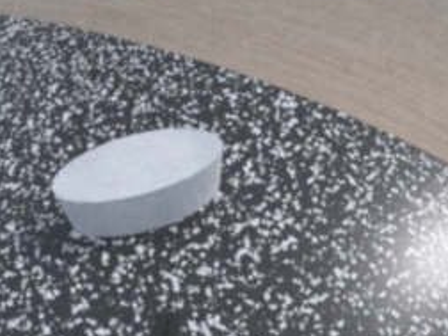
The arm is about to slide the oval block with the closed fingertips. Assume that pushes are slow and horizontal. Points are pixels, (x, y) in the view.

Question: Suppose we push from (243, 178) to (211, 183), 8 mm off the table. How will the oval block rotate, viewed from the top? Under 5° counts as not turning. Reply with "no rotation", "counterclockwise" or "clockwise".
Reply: no rotation

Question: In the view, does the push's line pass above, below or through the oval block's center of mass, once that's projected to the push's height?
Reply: Through it

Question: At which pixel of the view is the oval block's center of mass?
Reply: (141, 183)
